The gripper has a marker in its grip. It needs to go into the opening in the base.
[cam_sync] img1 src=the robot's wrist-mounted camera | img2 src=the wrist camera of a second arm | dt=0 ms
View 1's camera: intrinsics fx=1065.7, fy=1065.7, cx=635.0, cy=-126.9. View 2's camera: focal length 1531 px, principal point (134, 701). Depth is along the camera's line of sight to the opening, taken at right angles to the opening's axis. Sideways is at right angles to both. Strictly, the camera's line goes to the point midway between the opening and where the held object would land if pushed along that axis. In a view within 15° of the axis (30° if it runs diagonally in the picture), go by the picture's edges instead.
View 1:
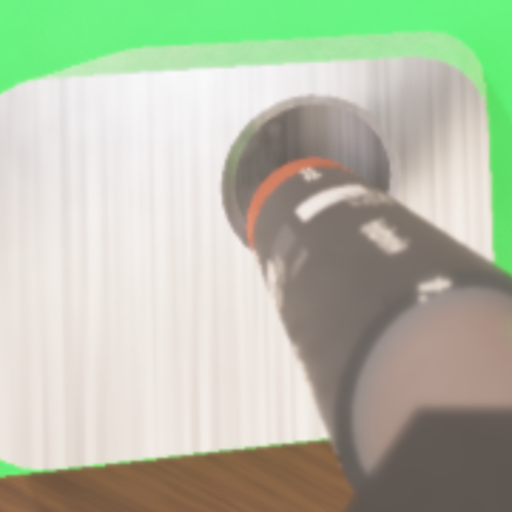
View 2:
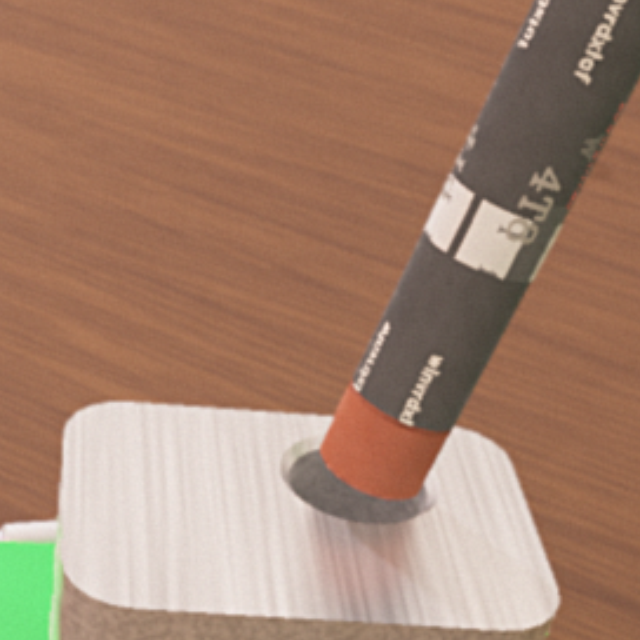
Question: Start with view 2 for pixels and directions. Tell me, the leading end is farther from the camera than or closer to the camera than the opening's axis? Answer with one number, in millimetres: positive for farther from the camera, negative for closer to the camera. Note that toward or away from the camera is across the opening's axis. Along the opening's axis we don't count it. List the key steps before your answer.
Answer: View 2: leading end at (367, 472), opening at (359, 476)
View 1: leading end at (308, 218), opening at (311, 182)
Let g be the gap along the axis, d the offset away from view 2's camera, and s the offset to the right in view 2
s ≈ 1.1 mm
In view 2 it looks 0.9 mm out along the axis: 0.85 g + 0.53 d = 0.9
In view 1 it looks 4.8 mm out along the axis: 0.25 g - 0.91 d - 0.33 s = 4.8
Solving: g = 3.9 mm, d = -4.6 mm
So: -4.6

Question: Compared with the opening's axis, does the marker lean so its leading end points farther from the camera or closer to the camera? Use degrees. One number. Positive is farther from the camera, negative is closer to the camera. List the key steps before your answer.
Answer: If it were straight, the marker would be seen about 58° from end-on
It's seen about 68° from end-on
Its back end leans 68 - 58 = 10° farther from the camera, so its leading end points closer to the camera
So: -10

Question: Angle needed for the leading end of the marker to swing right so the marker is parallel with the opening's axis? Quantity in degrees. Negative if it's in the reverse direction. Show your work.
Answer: Leading end at (367, 472)
50 mm back along its center line: (506, 198)
If it were straight, that would be at (432, 192)
The difference has a component of 74.8 px right
At about 6.66 px/mm, that's 74.8 / 6.66 = 11.2 mm
Its back end leans asin(11.2 / 50) = 13° that way, so its leading end points left
So: 13
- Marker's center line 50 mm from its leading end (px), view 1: (358, 277)
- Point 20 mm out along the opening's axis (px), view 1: (291, 213)
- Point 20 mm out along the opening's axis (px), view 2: (382, 376)
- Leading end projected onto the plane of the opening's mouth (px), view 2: (363, 491)
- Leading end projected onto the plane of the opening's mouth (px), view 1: (312, 211)

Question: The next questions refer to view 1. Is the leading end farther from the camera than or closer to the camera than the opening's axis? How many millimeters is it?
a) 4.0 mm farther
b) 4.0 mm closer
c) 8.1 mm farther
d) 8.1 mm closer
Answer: a

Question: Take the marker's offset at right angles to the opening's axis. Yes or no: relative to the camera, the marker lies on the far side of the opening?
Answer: Yes
